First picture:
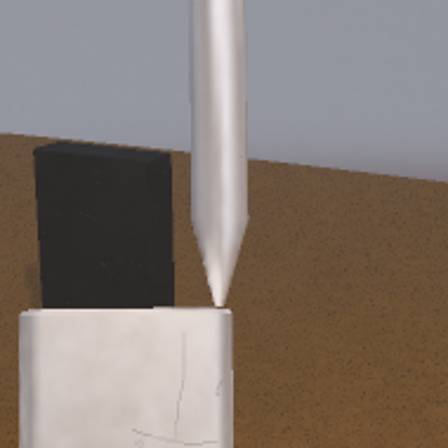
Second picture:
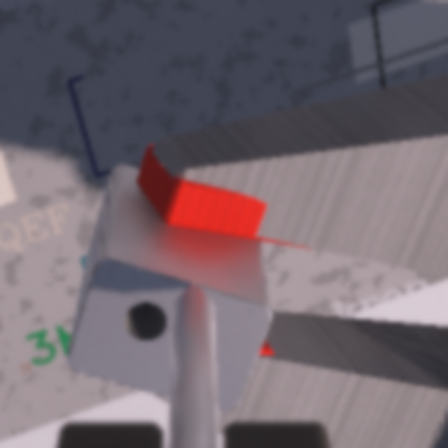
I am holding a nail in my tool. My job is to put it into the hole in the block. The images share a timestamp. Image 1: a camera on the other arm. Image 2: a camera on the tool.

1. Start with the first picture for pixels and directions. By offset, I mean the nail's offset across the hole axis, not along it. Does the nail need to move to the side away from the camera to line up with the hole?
Yes

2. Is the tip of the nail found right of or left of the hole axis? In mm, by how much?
6 mm right

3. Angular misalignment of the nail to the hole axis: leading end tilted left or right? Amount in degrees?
0.6° left

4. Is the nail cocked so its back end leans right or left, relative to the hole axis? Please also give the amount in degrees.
0.6° right
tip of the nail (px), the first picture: (219, 306)
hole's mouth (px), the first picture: (142, 308)
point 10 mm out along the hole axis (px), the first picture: (141, 187)
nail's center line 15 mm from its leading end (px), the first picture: (218, 118)
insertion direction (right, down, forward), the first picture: [0.01, 1.00, -0.03]
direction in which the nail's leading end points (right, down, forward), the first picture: [0.00, 1.00, -0.04]
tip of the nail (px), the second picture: (193, 286)
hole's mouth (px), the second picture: (146, 321)
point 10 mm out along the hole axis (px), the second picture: (143, 358)
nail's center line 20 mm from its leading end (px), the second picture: (193, 360)
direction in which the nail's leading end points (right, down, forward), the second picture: [0.00, -0.48, 0.88]
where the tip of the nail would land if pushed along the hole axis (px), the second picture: (193, 285)
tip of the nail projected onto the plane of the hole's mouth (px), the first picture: (219, 308)
